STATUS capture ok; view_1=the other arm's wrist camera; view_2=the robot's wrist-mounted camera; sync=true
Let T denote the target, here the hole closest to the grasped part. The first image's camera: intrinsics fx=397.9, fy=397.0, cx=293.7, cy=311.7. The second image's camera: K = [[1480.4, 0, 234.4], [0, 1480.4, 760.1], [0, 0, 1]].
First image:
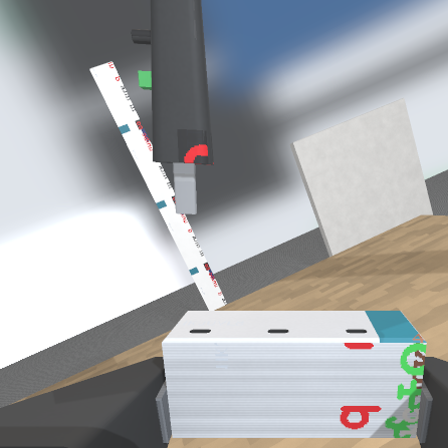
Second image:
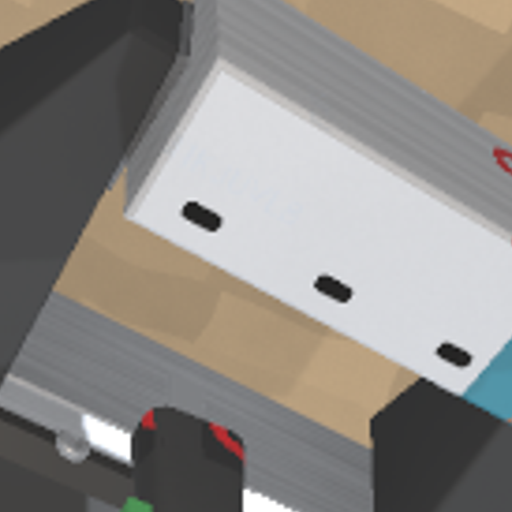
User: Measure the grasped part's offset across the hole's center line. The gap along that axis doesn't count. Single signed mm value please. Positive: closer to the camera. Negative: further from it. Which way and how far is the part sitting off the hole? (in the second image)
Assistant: -4
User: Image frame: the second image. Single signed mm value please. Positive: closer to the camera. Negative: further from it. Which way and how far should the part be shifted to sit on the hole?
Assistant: 4
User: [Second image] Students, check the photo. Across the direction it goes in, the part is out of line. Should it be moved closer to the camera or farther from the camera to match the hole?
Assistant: Closer
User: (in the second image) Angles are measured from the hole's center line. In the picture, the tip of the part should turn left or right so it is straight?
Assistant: right
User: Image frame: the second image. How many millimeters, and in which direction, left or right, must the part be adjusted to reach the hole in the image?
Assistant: 2 mm, right
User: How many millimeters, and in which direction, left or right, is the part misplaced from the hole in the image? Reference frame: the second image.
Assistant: 2 mm, left
